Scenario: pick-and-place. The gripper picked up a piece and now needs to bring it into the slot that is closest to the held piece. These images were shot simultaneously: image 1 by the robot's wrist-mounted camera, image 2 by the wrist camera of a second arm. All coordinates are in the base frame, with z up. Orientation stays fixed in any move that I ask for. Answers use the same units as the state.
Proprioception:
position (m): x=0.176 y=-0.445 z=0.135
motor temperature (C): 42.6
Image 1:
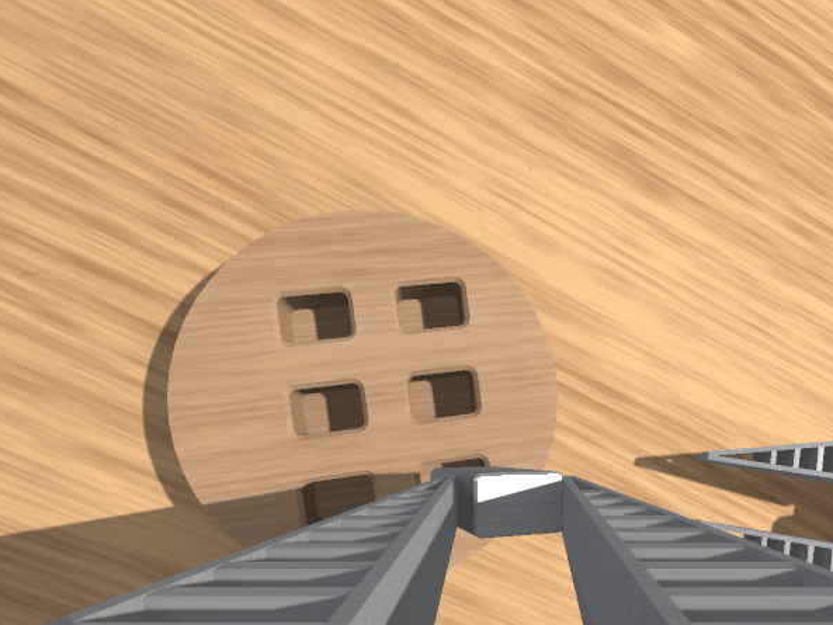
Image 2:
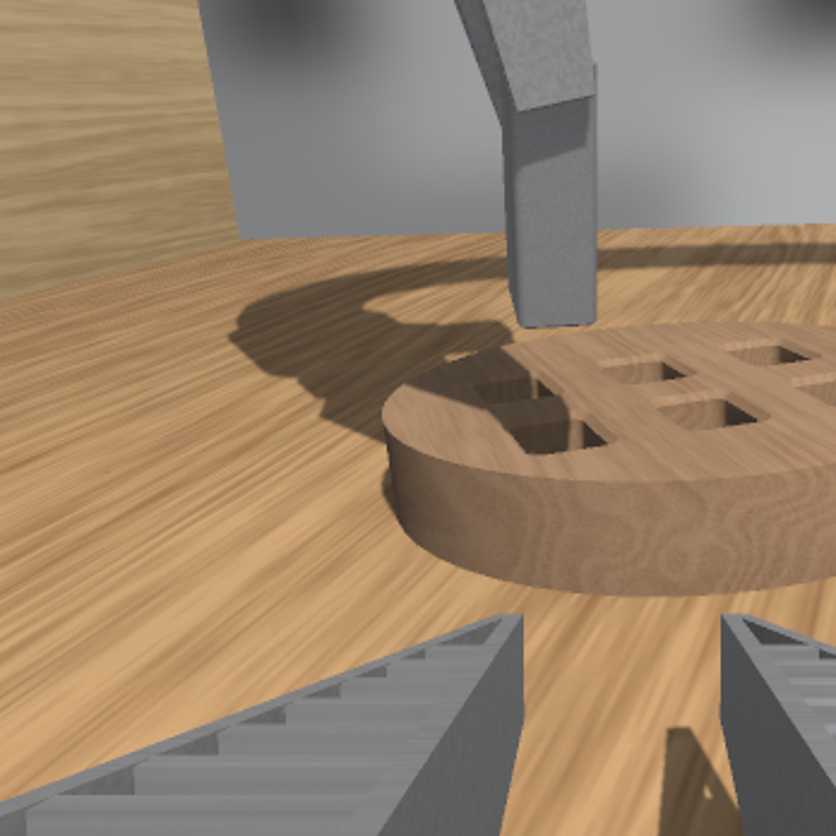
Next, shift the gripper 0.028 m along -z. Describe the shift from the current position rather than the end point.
x=0.000 y=0.000 z=-0.028
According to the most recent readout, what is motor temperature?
42.6 C
